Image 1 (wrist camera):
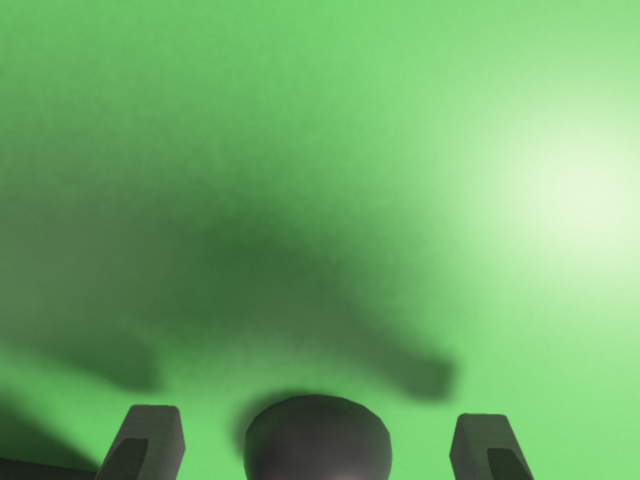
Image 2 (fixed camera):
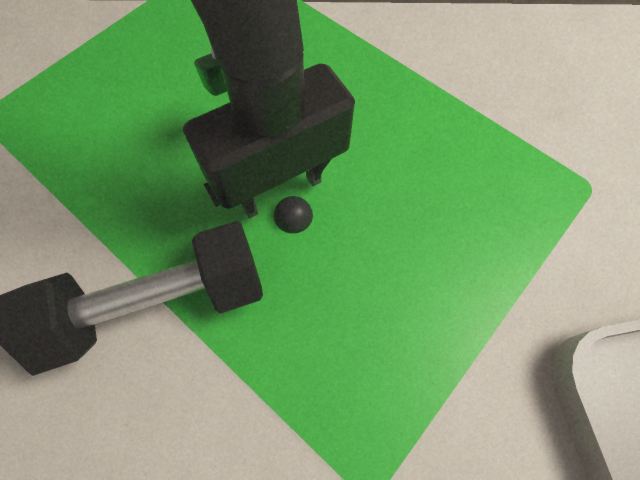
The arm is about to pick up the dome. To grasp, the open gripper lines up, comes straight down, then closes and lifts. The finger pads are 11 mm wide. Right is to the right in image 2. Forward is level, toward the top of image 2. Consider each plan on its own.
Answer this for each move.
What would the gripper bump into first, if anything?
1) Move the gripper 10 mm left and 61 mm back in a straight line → The dumbbell
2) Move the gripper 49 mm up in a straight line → Nothing
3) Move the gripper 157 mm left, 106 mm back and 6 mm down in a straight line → The dome
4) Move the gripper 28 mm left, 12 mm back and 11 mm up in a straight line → Nothing
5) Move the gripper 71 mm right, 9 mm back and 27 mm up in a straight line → Nothing
